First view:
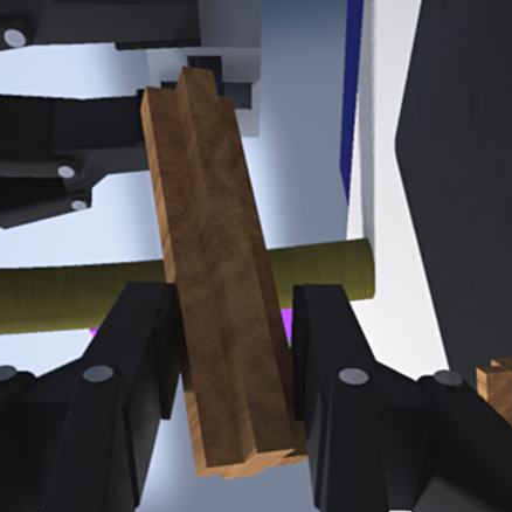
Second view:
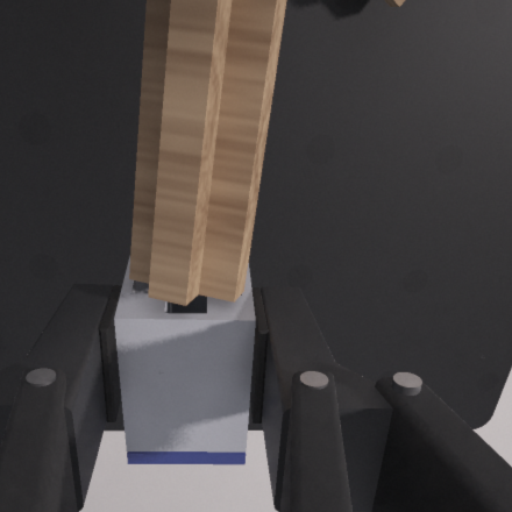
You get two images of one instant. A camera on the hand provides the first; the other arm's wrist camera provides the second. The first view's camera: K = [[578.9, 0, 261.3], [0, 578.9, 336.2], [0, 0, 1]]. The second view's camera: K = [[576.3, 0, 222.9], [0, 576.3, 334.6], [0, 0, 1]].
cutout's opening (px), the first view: (207, 95)
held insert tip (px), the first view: (186, 103)
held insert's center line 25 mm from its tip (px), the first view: (200, 177)
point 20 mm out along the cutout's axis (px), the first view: (204, 149)
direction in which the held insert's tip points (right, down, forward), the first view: [-0.19, -0.91, 0.37]
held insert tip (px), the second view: (187, 285)
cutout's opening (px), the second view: (187, 284)
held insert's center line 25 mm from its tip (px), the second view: (199, 166)
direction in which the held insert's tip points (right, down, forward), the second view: [-0.12, 0.91, 0.39]
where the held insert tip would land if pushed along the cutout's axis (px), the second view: (187, 296)
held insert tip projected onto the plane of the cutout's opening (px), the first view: (187, 95)
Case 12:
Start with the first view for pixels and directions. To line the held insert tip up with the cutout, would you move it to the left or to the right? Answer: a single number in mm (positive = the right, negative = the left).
+5.4
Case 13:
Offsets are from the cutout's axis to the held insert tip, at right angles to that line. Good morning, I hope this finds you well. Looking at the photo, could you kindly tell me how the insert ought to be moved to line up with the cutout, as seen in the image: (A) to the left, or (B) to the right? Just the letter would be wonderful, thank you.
B
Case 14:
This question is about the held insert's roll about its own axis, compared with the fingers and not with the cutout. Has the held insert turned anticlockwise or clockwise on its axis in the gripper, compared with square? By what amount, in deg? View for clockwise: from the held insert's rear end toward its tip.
19 degrees clockwise
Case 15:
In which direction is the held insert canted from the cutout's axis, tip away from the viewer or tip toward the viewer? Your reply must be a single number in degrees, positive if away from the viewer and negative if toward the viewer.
-4
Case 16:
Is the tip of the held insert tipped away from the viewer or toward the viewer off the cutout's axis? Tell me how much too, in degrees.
4 degrees toward
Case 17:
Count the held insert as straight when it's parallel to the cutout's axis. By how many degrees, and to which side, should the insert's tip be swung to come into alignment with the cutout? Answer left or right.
12 degrees, right
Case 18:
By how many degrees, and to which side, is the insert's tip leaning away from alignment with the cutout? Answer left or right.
12 degrees, left
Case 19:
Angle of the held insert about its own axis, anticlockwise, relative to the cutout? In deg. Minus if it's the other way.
-19
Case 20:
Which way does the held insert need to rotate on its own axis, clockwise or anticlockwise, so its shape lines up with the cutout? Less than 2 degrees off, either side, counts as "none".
anticlockwise
